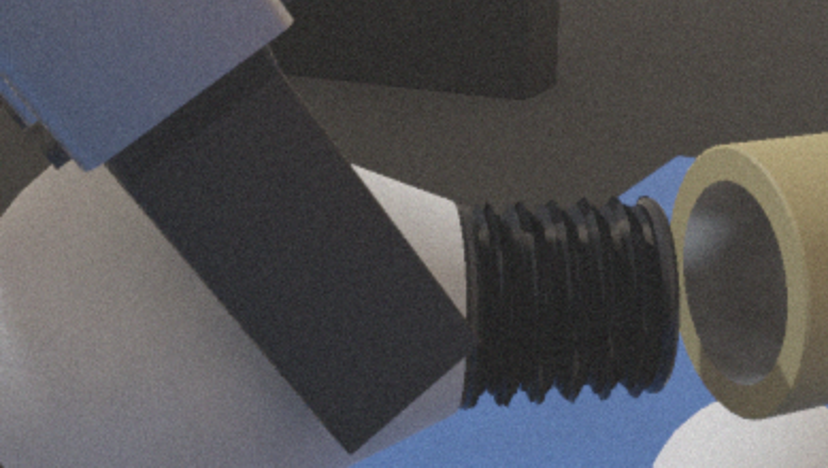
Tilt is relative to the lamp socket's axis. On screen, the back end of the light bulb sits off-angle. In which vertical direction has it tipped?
Up
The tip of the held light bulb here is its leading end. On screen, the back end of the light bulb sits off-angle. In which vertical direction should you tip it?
Down
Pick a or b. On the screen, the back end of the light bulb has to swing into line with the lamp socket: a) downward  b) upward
a
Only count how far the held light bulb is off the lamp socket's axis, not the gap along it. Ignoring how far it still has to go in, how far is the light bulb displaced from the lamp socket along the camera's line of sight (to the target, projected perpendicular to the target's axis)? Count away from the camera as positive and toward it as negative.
+1.4 mm
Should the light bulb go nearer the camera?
Yes
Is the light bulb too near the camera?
No
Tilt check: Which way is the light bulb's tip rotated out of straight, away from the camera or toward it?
The tip is rotated 13° toward the camera.
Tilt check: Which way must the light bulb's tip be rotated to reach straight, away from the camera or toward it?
The tip must be rotated 13° away from the camera.
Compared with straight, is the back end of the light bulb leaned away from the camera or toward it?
Away from the camera
